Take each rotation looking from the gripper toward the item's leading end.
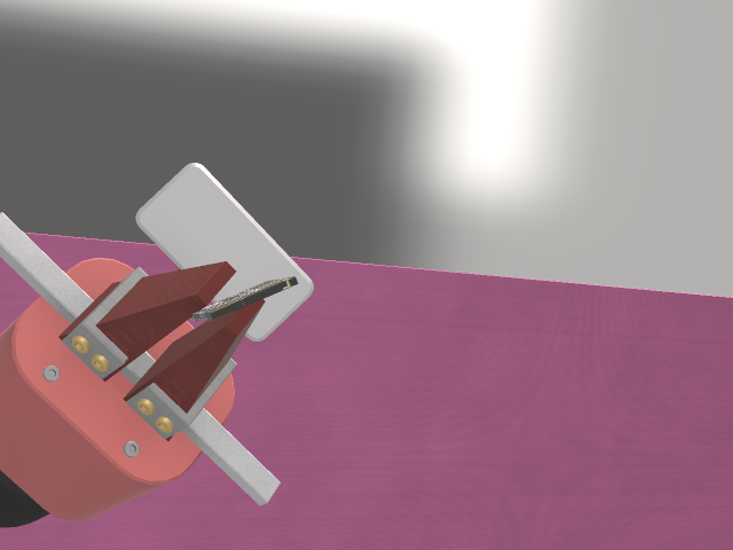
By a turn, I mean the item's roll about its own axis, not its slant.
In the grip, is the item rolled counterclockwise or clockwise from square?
counterclockwise
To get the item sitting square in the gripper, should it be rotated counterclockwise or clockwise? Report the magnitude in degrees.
22° clockwise
